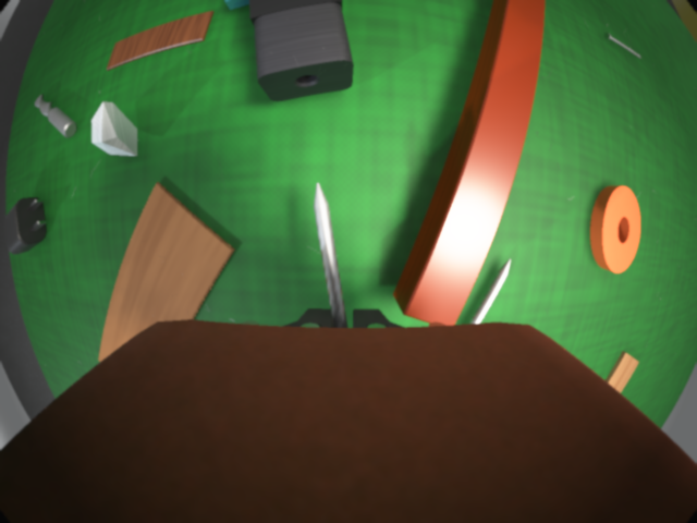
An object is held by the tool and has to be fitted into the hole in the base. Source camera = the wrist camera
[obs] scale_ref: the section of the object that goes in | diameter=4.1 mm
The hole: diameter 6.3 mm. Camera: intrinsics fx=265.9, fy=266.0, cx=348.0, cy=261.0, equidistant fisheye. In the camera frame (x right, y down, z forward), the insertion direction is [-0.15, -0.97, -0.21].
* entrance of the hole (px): (307, 81)
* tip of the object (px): (317, 182)
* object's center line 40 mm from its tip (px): (340, 321)
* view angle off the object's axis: 84°
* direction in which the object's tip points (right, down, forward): [-0.14, -0.97, -0.20]
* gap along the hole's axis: 33.3 mm
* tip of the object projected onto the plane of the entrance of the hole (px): (301, 74)
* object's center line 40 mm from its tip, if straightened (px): (341, 321)

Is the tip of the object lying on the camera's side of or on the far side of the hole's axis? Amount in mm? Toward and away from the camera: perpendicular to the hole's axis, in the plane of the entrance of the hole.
camera's side, 5.1 mm

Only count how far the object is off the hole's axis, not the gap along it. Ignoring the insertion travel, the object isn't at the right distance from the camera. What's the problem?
It's too close to the camera.
